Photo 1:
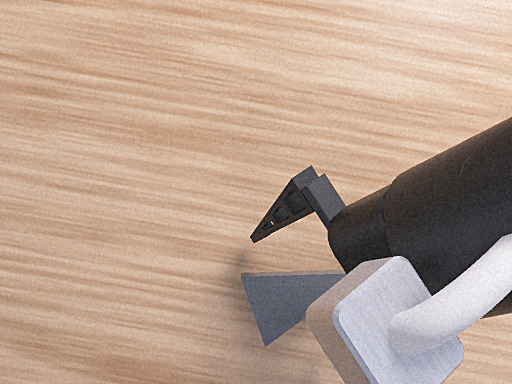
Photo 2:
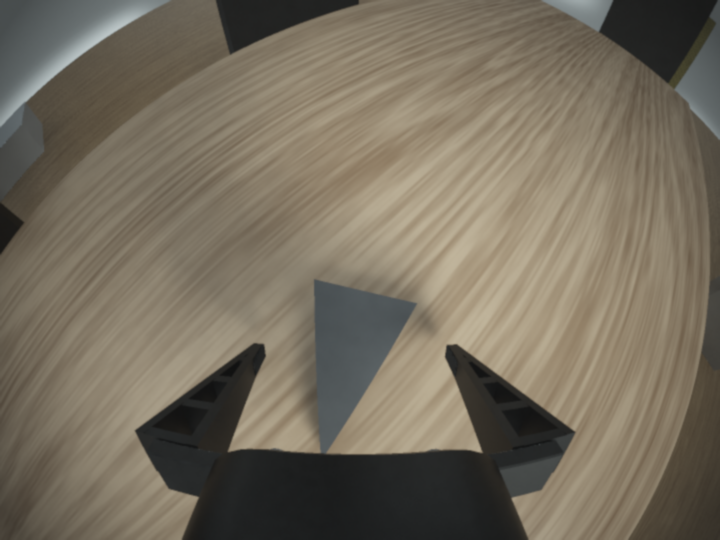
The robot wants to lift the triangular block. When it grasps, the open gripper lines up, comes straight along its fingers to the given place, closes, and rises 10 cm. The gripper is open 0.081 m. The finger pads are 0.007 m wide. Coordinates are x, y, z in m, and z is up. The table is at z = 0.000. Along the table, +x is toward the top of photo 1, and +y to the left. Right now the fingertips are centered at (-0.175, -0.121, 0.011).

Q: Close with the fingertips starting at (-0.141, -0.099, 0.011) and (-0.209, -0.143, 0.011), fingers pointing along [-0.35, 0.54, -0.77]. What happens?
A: It's held firmly, and lifts cleanly.
